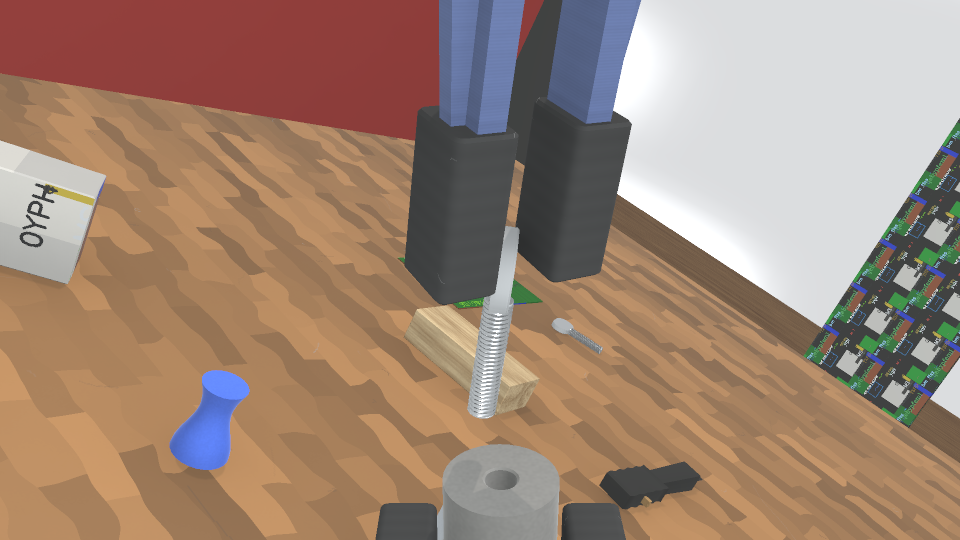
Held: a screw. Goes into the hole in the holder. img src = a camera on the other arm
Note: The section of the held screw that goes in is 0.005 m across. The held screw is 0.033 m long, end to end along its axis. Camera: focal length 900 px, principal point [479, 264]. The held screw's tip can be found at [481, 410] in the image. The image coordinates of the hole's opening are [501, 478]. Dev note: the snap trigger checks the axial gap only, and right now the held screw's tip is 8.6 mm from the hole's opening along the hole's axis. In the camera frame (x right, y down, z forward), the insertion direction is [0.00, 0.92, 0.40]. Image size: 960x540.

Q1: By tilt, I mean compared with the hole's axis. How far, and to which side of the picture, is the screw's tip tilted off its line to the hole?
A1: 7.4° to the left

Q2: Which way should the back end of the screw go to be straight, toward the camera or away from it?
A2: Away from the camera, by 4.0°.

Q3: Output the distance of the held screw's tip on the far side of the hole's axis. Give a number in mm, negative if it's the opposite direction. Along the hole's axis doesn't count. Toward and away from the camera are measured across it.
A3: +7
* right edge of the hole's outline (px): [517, 478]
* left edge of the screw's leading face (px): [467, 408]
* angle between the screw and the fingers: 2.0°
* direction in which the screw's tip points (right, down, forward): [-0.13, 0.88, 0.46]
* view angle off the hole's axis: 53.0°
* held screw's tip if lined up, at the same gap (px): [501, 435]
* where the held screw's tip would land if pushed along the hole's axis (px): [481, 452]
